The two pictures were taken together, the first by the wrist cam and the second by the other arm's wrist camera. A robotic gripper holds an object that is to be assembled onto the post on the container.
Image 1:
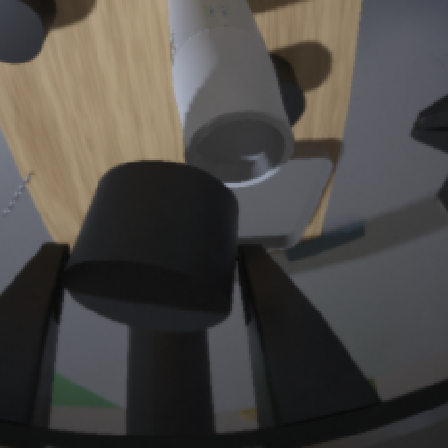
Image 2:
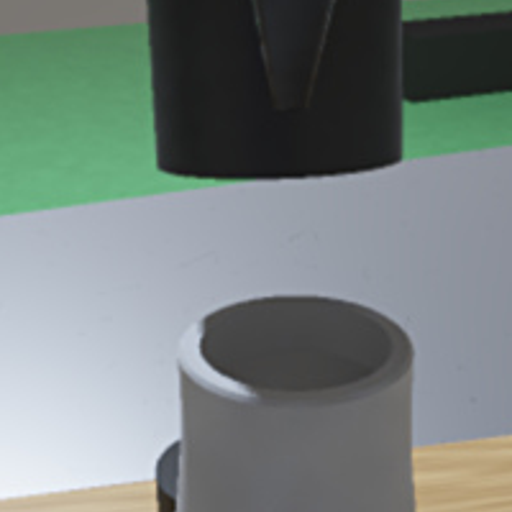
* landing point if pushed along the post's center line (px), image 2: x=280, y=278
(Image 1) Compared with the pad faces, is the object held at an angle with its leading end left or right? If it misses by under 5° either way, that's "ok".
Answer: right
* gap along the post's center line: 2.17 cm
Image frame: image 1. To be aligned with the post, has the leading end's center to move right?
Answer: yes
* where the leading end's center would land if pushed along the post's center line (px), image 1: x=165, y=155
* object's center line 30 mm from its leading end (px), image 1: x=146, y=296
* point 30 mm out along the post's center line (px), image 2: x=294, y=160
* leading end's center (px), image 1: x=166, y=207
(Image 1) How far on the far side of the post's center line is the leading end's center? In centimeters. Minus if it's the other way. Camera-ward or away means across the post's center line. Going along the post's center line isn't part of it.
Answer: -0.36
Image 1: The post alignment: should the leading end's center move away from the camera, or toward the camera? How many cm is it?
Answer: away, 0.36 cm
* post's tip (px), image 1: x=240, y=153
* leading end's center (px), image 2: x=279, y=162
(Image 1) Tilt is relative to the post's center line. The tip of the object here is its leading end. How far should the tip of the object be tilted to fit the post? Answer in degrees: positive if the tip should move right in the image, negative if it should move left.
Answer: -11°
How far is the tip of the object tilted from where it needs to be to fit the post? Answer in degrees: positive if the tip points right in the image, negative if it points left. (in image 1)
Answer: +11°
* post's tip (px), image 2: x=295, y=342
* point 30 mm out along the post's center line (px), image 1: x=256, y=225
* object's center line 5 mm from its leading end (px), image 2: x=278, y=132
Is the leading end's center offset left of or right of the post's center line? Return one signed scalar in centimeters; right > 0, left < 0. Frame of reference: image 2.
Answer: -0.24
